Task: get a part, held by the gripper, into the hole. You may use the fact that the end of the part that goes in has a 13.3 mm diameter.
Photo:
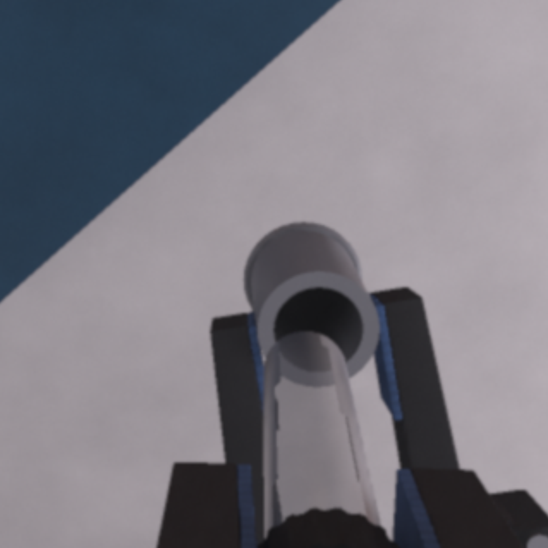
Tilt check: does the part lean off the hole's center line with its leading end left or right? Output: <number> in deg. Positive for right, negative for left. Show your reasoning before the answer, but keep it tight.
Leading end at (304, 368)
50 mm back along its center line: (319, 502)
If it were straight, that would be at (337, 503)
The difference has a component of 17.3 px left
At about 8.3 px/mm, that's 17.3 / 8.3 = 2.1 mm
Its back end leans asin(2.1 / 50) = 2° that way, so its leading end points right
So: 2
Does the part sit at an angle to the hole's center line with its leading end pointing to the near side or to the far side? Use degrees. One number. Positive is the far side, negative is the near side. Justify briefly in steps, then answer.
If it were straight, the part would be seen about 19° from end-on
It's seen about 19° from end-on
Its back end leans 19 - 19 = 0°
So: 0
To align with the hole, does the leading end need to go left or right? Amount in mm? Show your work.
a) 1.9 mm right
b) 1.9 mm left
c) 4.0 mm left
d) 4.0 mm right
Leading end at (304, 368), hole at (318, 330)
Gap along the axis ≈ 21.8 mm
Pushed straight in, it lands at (294, 329)
Its miss has a component of 22.3 px left
Scale that way ≈ 5.56 px/mm
Offset = 22.3 / 5.56 = 4.0 mm
So: d
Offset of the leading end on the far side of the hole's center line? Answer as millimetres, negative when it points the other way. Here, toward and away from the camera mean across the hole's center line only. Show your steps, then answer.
Leading end at (304, 368), hole at (318, 330)
Gap along the axis ≈ 21.8 mm
Pushed straight in, it lands at (294, 329)
Its miss has a component of 6.6 px to the near side
Scale that way ≈ 5.27 px/mm
Offset = 6.6 / 5.27 = 1.3 mm
So: -1.3
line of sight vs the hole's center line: 18 deg
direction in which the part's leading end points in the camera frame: [0.12, -0.23, 0.97]
